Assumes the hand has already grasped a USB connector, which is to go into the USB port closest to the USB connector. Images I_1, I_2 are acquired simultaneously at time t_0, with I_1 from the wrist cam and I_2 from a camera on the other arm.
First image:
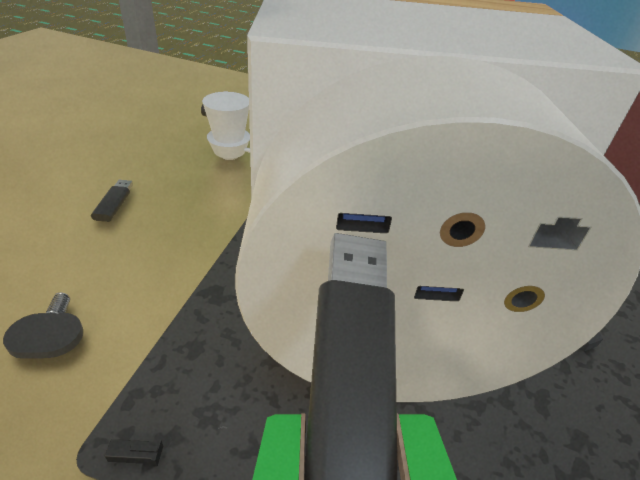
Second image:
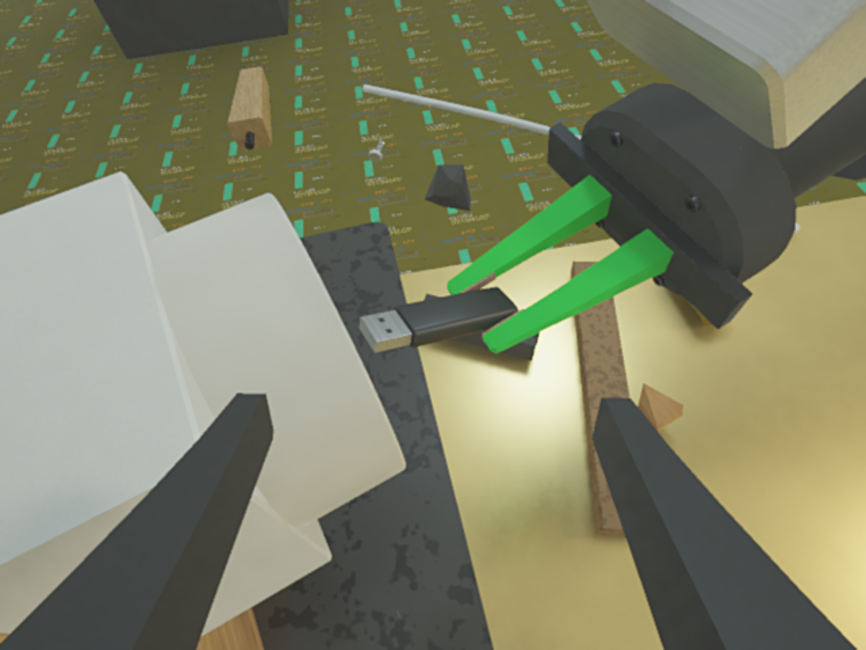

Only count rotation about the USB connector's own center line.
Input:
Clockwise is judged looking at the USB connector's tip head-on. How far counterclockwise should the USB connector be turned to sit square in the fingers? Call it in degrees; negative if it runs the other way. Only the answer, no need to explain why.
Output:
-11
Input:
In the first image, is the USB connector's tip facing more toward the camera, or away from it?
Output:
Away
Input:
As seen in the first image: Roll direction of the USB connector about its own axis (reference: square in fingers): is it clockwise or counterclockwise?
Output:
Clockwise
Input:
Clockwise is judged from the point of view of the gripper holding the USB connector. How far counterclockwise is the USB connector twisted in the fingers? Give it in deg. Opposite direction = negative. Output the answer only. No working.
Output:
-11
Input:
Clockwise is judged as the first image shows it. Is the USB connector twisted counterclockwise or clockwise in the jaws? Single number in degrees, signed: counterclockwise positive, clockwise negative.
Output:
-11
